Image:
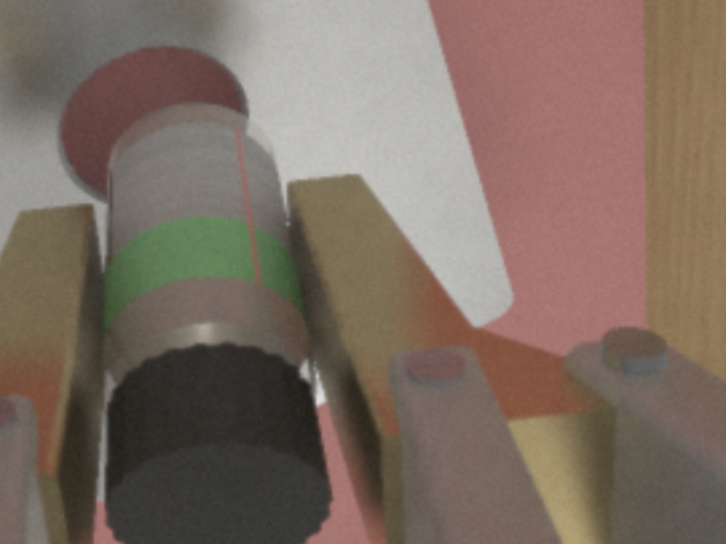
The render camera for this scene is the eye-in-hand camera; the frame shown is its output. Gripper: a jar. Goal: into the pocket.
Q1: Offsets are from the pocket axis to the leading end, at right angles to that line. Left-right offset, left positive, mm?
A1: -3 mm
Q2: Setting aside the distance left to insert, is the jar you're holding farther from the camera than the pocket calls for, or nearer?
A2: Farther
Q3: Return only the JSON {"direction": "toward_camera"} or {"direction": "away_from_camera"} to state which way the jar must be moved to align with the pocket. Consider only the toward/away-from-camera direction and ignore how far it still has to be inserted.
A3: {"direction": "toward_camera"}
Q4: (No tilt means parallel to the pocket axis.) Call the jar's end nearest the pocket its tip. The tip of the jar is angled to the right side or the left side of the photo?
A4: It is angled to the right side.
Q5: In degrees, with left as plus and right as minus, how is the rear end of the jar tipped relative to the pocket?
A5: +11°
